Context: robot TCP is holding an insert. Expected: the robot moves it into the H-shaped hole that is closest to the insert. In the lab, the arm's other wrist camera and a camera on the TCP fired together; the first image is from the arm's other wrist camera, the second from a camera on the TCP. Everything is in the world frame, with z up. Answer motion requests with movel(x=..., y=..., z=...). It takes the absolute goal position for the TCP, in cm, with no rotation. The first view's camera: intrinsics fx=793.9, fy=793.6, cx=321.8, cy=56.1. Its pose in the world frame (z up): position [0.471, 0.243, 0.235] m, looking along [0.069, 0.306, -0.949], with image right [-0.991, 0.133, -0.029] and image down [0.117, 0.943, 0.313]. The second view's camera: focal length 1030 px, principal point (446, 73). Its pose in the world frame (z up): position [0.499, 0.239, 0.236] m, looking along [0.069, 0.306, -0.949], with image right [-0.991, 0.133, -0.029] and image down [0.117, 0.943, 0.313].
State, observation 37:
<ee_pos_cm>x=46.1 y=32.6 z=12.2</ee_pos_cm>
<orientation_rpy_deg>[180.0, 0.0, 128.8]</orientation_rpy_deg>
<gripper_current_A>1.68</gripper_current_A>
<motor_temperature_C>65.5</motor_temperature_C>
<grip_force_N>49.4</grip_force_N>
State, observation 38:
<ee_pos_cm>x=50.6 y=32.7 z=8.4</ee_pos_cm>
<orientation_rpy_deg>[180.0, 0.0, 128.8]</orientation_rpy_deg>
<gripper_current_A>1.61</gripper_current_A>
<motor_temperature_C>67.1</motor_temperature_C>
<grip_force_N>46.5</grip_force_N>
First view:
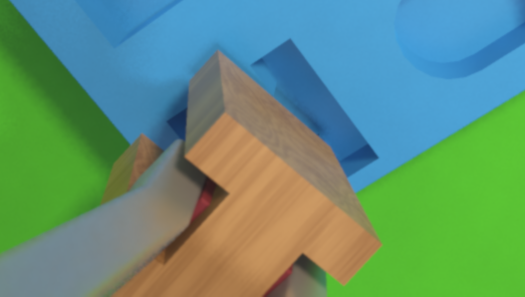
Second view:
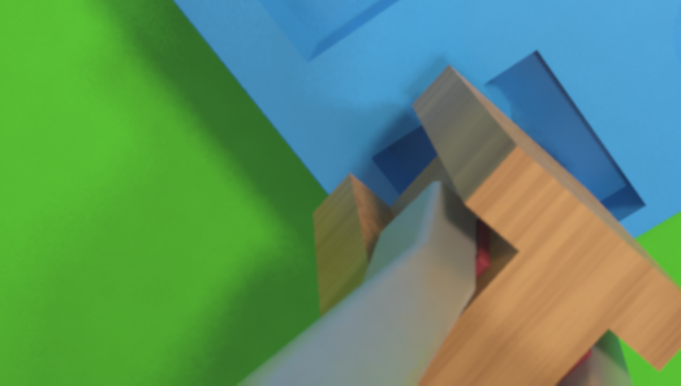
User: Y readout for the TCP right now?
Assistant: 32.7 cm
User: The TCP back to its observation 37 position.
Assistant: movel(x=46.1, y=32.6, z=12.2)
